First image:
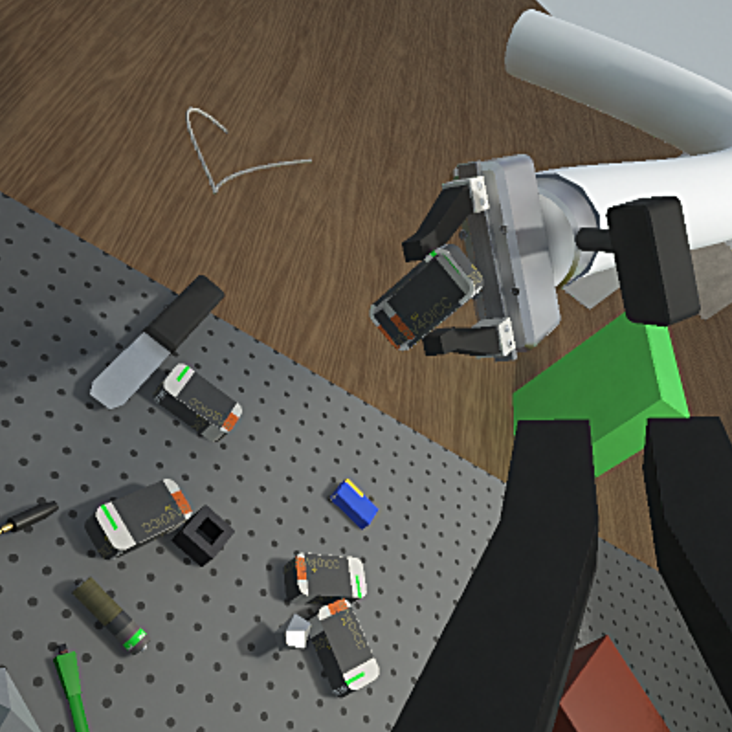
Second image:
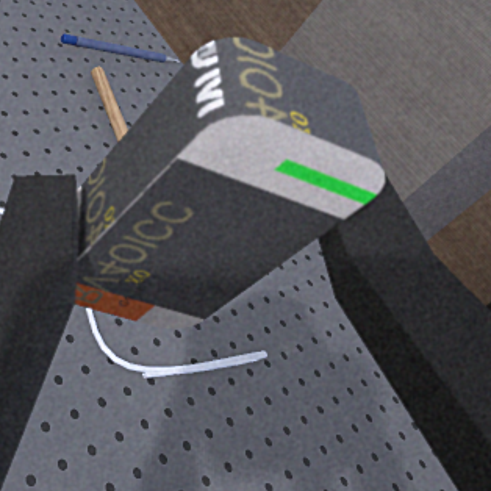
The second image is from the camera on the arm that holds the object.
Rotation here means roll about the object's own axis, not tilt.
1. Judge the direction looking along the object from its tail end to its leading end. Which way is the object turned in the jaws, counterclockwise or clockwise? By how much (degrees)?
30° clockwise
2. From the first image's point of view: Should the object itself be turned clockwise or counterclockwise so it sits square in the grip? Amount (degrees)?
30° clockwise
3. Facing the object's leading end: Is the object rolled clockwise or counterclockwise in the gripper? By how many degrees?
30° counterclockwise
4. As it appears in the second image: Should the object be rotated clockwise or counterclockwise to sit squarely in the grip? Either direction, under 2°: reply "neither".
Counterclockwise
